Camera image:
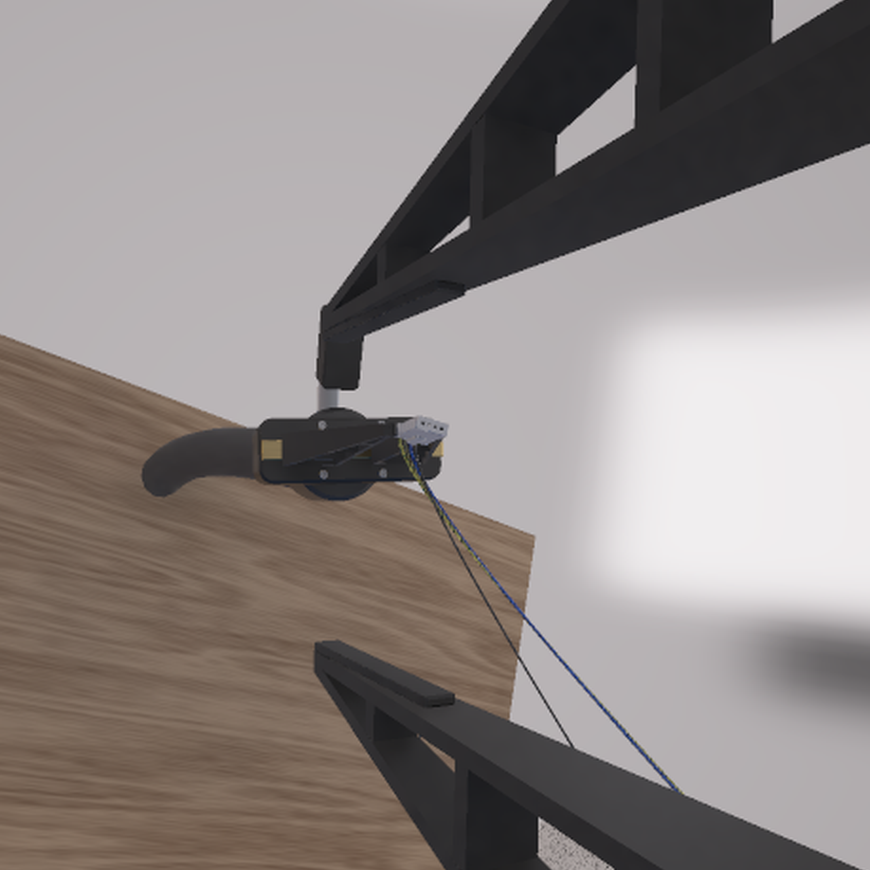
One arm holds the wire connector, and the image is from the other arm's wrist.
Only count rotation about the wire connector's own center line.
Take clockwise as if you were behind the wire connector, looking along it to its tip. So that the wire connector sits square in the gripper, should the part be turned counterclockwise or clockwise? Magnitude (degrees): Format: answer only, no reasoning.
clockwise, 16 degrees
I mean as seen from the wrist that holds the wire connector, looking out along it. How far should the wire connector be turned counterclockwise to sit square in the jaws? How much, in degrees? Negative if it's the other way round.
-16
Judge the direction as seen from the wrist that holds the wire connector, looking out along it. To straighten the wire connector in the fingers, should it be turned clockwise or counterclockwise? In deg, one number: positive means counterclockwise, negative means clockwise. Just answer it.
-16
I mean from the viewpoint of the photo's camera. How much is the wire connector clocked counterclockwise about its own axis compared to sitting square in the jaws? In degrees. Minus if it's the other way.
-16
